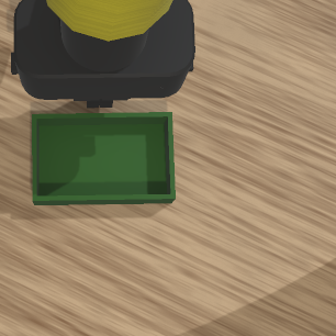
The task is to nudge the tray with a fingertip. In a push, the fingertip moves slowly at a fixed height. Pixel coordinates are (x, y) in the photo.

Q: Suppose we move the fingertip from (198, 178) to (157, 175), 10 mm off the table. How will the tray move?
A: It slides along with almost no turn.
